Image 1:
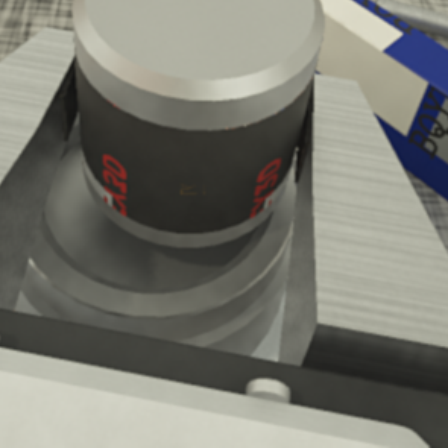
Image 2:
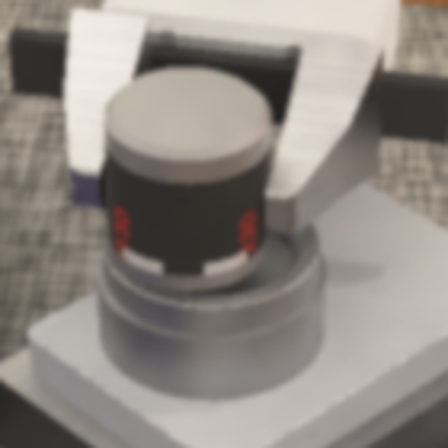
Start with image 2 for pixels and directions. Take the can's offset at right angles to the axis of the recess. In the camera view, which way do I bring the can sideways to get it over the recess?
To the right

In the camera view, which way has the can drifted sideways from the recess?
To the left

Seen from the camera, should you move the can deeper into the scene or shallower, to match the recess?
Deeper

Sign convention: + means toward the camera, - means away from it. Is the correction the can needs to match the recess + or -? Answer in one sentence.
The correction is -.

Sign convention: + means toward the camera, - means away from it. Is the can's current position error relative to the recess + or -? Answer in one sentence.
The error is +.
